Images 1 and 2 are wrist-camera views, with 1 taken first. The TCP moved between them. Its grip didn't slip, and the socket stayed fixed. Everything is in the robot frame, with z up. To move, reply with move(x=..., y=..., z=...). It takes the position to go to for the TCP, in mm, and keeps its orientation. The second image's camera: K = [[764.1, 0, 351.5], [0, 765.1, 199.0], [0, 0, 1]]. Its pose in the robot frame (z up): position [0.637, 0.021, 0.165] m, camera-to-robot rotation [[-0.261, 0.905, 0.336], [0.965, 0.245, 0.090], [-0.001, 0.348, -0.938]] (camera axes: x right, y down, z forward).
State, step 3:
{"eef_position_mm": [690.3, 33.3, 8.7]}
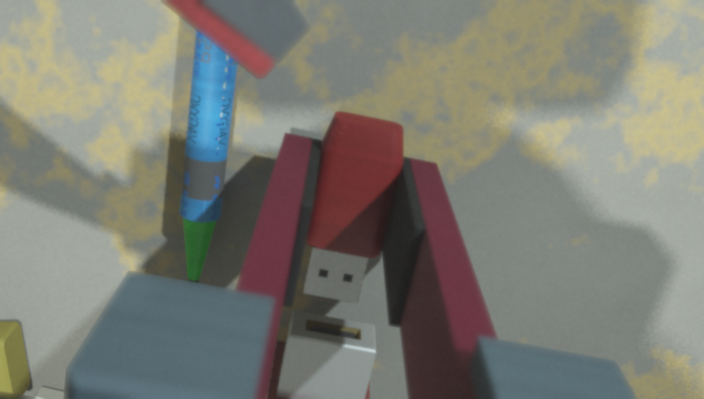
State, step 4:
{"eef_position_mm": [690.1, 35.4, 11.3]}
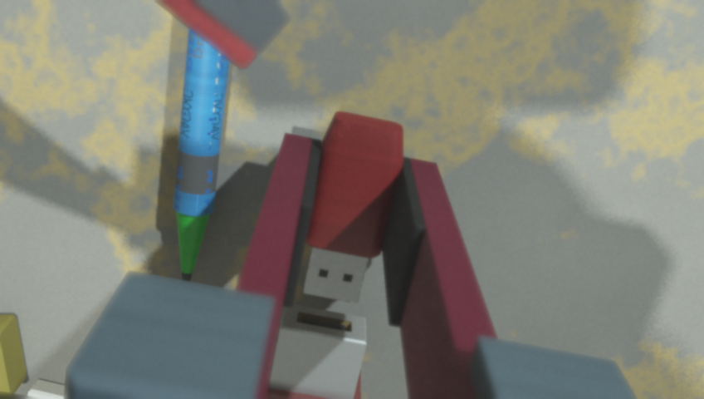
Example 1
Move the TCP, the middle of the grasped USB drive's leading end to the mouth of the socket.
move(x=697.0, y=35.8, z=11.3)
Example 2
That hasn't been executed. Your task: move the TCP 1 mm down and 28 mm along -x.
move(x=662.1, y=35.4, z=10.3)
